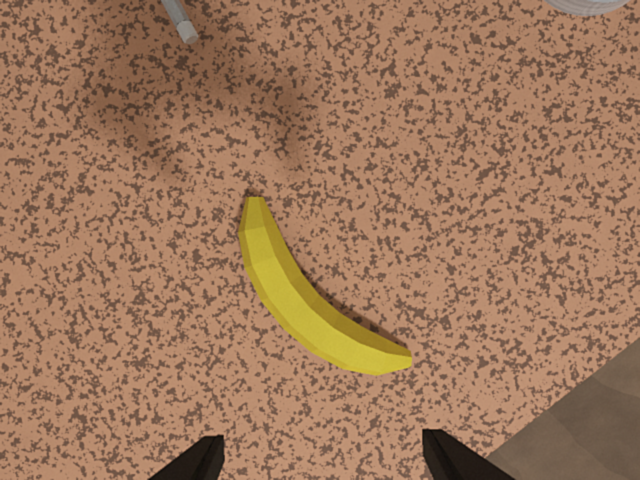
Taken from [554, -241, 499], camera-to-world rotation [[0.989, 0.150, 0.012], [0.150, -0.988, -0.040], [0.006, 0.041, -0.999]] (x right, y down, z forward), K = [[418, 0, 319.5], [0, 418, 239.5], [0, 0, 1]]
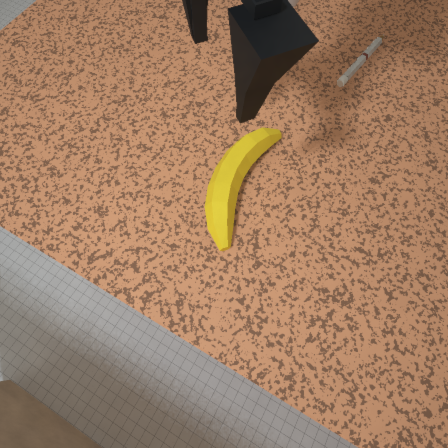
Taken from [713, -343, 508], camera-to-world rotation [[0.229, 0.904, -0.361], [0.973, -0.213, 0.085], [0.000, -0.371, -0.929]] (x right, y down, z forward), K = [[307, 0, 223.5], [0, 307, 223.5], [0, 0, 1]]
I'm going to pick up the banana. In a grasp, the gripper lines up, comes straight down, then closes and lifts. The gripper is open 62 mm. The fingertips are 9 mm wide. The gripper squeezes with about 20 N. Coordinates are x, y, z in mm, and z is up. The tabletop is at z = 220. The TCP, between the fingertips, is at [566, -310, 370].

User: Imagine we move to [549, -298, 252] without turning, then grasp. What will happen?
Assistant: The fingers miss it, and close on air.

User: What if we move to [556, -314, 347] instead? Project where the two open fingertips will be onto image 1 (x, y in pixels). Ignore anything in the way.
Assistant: [209, 420] and [377, 415]

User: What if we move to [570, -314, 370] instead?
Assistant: [236, 461] and [432, 456]
